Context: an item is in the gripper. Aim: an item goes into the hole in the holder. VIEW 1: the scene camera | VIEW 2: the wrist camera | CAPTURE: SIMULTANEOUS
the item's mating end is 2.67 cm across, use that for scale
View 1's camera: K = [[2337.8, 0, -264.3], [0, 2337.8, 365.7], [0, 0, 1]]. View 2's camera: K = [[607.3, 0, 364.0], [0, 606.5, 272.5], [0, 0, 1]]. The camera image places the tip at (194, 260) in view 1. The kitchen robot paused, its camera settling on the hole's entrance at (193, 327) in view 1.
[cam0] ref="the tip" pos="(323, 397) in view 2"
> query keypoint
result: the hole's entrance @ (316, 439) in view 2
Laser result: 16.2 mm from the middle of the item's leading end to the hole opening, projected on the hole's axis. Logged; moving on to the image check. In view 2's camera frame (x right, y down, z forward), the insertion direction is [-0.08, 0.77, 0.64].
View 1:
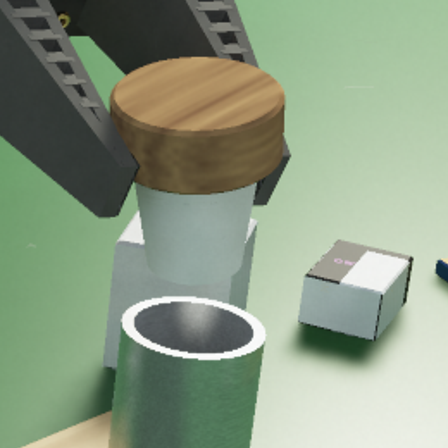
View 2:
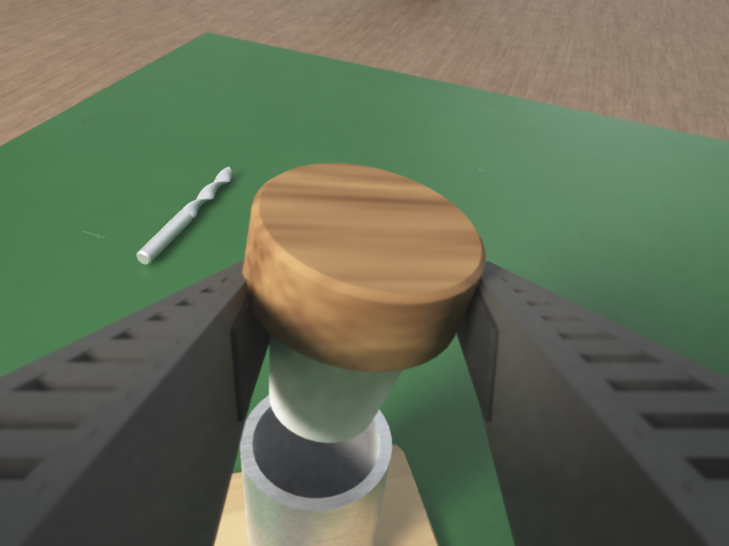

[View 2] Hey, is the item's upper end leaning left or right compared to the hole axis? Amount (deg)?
8° right
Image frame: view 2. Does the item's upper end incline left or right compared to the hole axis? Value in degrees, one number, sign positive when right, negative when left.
8
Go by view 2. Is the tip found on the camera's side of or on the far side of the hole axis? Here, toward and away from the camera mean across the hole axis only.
Camera's side
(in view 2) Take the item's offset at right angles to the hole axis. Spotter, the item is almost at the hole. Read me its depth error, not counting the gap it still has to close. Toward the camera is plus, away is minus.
+1.5 mm
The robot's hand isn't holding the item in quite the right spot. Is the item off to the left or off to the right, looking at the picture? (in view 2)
It's off to the right.
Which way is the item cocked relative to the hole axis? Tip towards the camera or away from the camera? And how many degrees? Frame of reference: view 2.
3° towards
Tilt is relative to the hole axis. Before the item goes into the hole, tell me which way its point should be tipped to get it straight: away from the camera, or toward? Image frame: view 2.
Away
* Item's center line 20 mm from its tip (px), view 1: (195, 183)
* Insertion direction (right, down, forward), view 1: [-0.02, 0.89, 0.45]
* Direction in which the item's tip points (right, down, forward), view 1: [0.09, 0.84, 0.54]
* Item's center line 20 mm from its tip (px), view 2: (343, 323)
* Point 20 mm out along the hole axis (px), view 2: (320, 378)
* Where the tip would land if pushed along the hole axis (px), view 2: (320, 445)
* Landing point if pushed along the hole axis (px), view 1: (186, 325)
